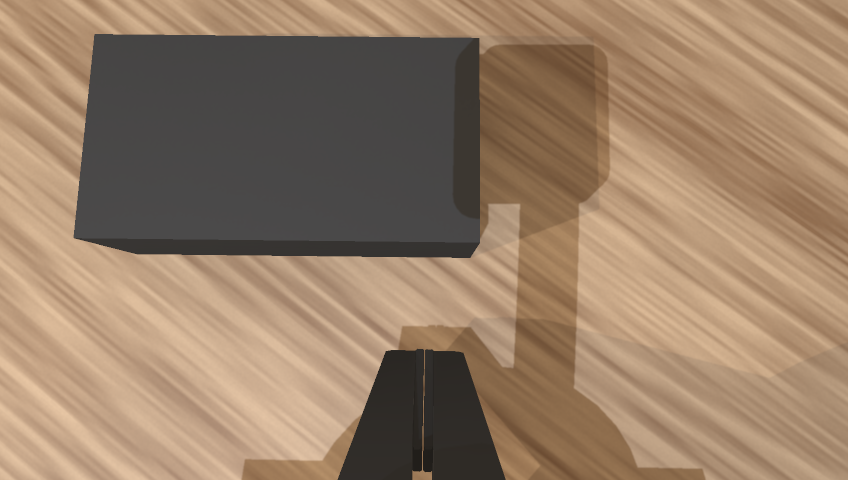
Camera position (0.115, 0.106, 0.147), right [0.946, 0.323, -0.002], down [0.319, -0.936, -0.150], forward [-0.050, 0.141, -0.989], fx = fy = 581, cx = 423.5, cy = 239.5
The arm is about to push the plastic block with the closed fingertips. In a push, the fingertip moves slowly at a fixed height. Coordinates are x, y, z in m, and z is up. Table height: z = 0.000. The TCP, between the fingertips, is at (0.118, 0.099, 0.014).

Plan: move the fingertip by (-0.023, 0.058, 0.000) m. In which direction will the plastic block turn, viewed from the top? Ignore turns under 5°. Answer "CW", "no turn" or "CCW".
CCW

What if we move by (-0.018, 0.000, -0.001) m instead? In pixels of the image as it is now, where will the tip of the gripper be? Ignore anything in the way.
(351, 335)
